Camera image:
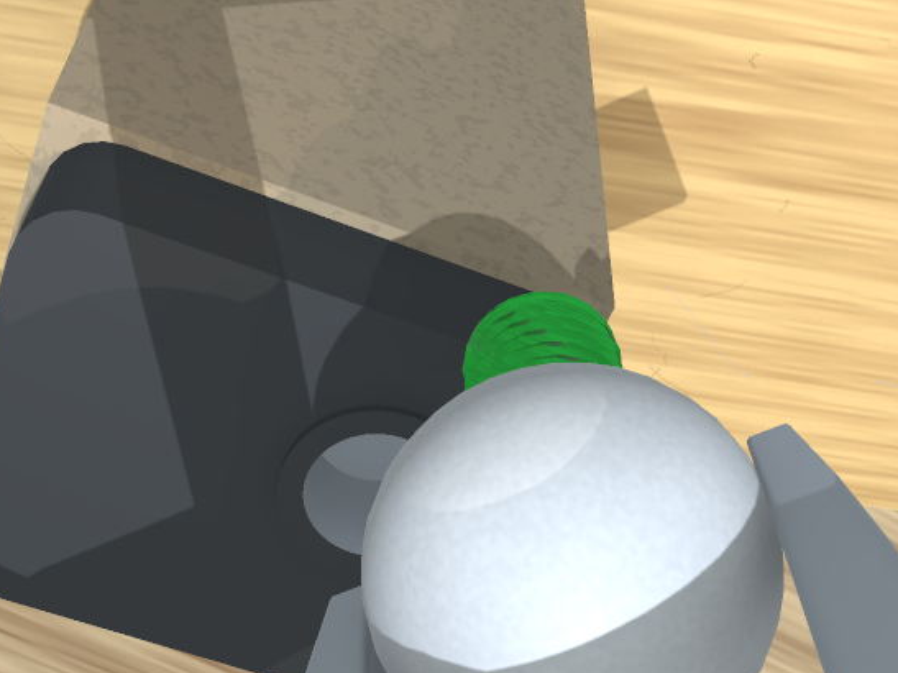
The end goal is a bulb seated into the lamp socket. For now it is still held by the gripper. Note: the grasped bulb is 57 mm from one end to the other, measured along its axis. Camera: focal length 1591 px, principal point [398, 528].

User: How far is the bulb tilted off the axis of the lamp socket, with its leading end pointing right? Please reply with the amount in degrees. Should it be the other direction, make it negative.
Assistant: 0
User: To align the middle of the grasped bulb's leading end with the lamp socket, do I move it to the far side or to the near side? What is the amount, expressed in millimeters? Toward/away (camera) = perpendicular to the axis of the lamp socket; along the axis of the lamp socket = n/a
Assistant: Far side, 22 mm
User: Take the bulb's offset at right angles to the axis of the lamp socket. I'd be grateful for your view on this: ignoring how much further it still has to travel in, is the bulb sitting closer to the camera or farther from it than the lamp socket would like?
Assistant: closer
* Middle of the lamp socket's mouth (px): [376, 496]
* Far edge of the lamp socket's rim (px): [381, 556]
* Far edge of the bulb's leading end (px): [542, 419]
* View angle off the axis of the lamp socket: 34°
